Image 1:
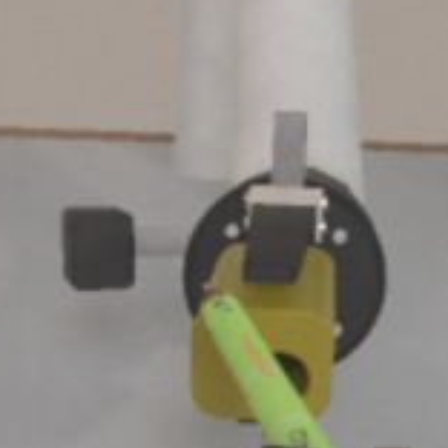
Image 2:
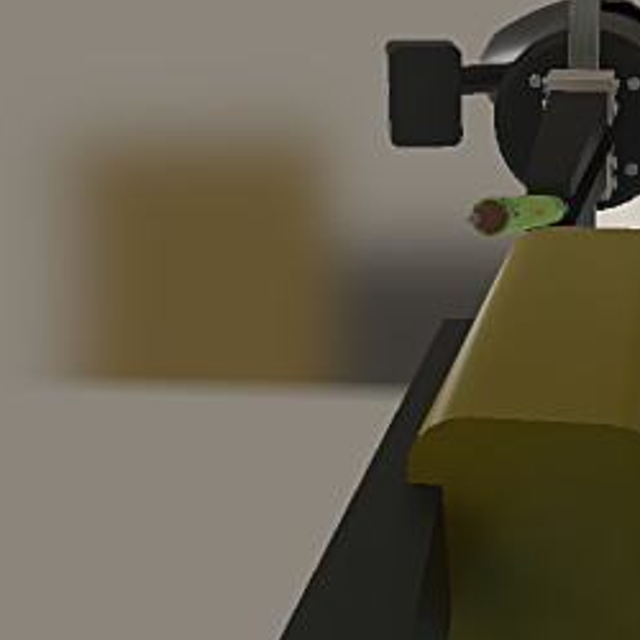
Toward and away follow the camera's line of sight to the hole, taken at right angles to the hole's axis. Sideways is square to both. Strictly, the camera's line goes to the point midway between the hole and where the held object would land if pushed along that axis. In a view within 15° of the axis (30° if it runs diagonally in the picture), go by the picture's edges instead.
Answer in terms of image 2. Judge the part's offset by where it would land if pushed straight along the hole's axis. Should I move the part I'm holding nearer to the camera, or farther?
I should move it farther.
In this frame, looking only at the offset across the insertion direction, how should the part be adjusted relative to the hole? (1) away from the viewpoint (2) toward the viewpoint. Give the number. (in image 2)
1
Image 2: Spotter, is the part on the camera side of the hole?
Yes
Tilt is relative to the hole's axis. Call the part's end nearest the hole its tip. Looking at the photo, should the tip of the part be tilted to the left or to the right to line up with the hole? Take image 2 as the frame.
To the right.
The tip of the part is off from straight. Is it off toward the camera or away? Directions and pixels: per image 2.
toward
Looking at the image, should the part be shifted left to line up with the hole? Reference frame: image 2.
No
